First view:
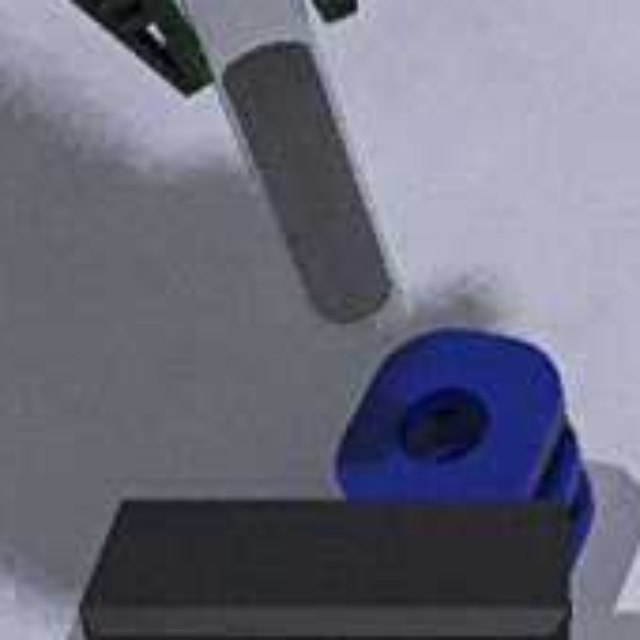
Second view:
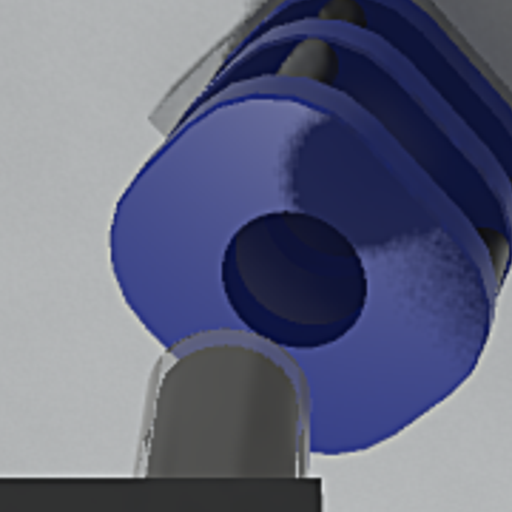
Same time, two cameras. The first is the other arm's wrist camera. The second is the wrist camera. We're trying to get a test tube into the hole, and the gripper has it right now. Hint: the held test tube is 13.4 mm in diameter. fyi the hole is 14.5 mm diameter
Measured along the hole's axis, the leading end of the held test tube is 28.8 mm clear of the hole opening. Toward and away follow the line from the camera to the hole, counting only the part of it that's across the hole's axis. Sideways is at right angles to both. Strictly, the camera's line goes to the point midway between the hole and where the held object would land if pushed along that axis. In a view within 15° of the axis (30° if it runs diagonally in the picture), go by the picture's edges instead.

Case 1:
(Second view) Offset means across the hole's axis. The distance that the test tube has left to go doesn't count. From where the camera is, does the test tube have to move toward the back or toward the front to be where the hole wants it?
back

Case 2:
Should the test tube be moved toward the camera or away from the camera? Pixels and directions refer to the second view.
away from the camera

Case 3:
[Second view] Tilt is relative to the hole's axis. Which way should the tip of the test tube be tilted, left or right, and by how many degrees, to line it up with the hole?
Right, 13 degrees

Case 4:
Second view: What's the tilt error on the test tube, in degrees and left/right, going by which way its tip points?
13° left
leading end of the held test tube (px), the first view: [357, 305]
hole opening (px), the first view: [443, 425]
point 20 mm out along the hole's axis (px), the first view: [408, 341]
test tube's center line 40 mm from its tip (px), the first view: [252, 29]
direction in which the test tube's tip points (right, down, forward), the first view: [0.23, 0.65, 0.72]
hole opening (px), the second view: [293, 281]
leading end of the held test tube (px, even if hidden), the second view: [228, 393]
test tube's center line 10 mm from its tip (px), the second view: [222, 466]
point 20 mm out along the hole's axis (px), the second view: [238, 385]
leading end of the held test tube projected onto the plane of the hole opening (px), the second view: [311, 239]
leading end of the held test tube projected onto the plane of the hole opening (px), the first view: [412, 430]
